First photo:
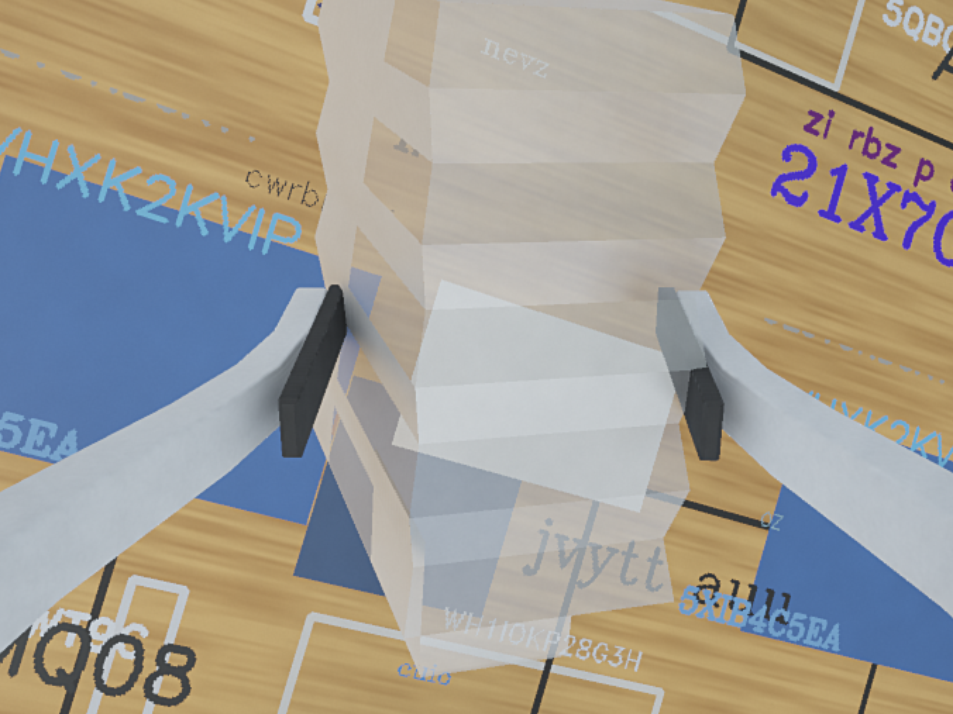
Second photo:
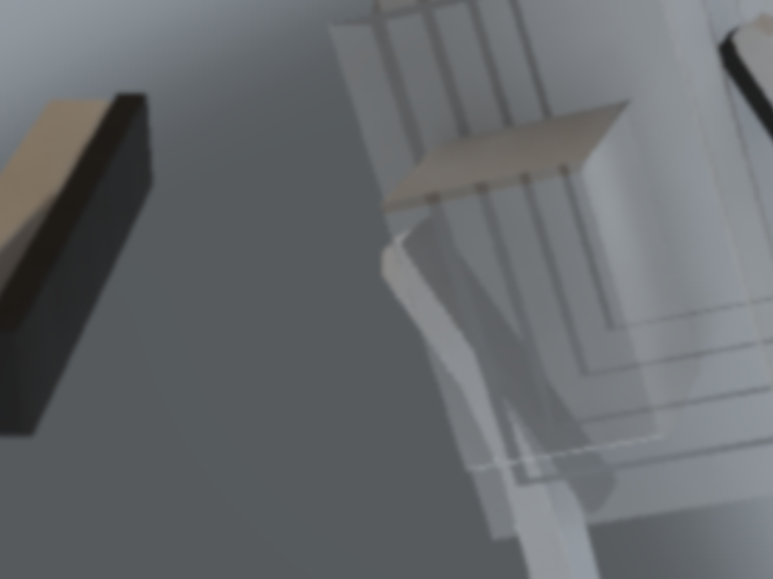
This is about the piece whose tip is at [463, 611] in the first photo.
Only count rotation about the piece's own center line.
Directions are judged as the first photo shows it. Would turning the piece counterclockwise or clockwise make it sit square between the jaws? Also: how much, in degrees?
Clockwise, 19 degrees
